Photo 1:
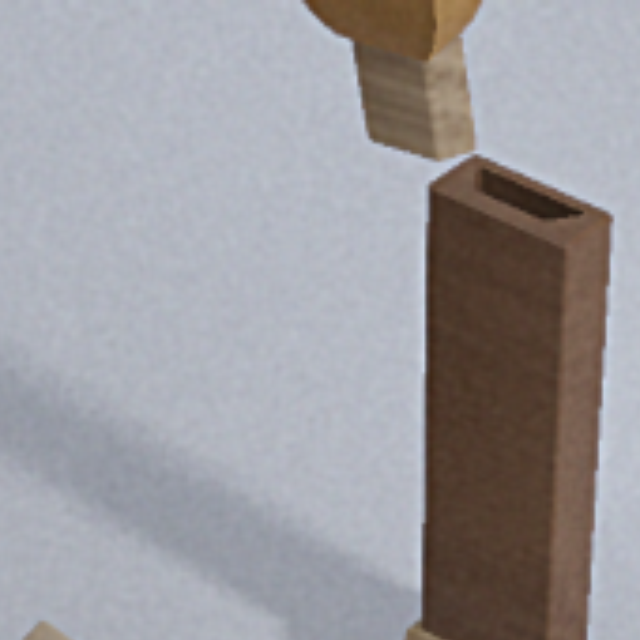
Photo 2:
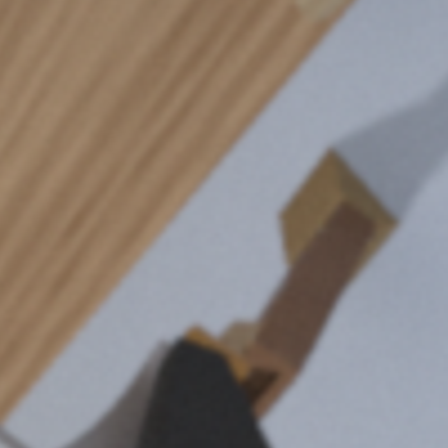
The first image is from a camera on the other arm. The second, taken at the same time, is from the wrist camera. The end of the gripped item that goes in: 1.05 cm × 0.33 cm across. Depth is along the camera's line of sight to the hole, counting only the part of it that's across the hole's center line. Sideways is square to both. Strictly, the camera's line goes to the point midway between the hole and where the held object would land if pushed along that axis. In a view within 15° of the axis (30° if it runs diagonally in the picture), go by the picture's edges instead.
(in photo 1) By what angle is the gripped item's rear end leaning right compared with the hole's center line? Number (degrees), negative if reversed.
-8

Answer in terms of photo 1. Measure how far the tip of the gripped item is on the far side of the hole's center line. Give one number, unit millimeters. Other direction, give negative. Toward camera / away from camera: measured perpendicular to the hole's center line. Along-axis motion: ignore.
-0.6

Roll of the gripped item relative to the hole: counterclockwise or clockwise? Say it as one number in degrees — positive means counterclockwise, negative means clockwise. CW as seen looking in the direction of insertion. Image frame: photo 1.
+2

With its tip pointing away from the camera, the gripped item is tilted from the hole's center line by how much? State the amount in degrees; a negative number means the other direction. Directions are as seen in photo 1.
0
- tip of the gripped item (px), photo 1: [414, 143]
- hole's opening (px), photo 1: [520, 197]
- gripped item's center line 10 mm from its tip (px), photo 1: [397, 35]
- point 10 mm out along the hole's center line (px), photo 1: [524, 94]
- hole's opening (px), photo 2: [247, 393]
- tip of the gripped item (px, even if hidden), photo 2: [230, 347]
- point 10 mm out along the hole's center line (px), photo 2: [224, 433]
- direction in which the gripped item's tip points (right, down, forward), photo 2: [0.37, -0.33, 0.87]
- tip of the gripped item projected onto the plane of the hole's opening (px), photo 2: [242, 330]
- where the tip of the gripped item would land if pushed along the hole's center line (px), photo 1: [413, 191]

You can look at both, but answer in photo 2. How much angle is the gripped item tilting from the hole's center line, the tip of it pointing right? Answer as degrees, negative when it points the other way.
+4

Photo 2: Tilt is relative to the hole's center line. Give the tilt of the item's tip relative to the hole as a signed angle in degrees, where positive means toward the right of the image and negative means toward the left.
+4°
